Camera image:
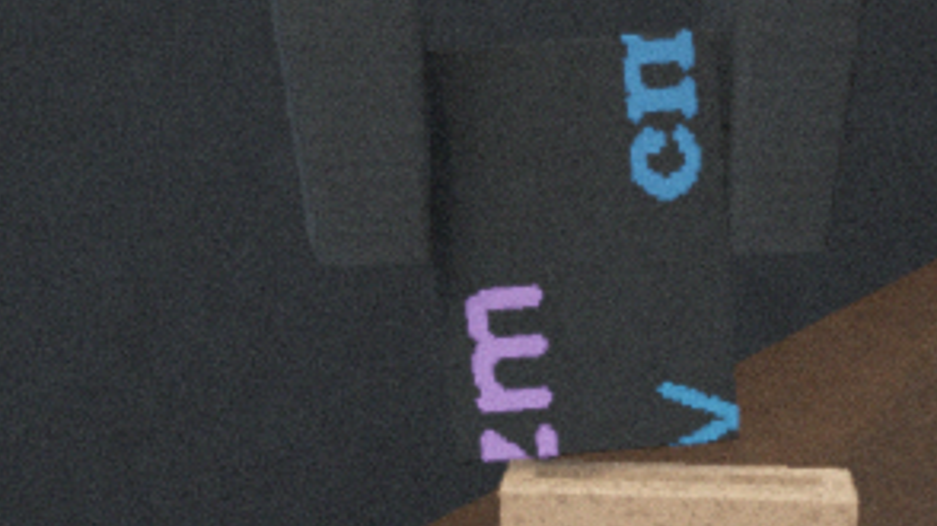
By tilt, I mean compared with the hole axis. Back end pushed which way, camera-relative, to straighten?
Toward the camera.
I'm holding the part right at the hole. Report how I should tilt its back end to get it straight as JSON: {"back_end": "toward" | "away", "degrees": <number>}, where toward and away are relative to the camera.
{"back_end": "toward", "degrees": 8.3}
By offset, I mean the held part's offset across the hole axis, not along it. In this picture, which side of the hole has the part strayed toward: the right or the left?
It has strayed toward the left.
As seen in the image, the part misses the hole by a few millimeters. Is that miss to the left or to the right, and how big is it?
To the left, 7 mm
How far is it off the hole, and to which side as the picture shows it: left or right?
7 mm to the left
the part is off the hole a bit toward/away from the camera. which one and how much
away, 1 mm
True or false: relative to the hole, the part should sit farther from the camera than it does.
False
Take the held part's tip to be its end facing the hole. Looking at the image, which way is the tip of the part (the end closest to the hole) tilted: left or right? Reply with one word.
right
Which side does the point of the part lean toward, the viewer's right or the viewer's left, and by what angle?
The viewer's right, 5.8°
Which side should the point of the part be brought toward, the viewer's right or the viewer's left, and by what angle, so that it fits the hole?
The viewer's left, 5.8°
